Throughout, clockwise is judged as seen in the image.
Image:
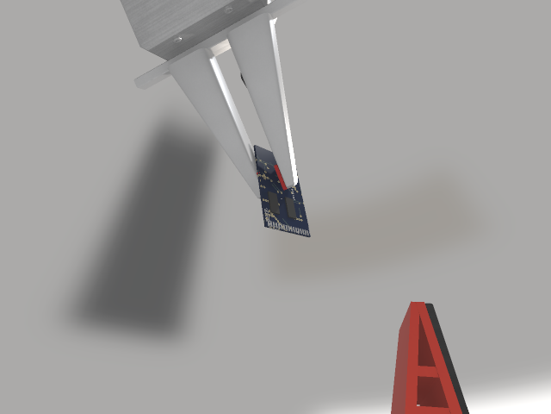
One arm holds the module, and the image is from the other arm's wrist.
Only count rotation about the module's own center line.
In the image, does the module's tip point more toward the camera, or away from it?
toward
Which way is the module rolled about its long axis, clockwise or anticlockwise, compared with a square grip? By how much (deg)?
28° anticlockwise
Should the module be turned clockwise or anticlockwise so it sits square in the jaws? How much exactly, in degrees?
28° clockwise
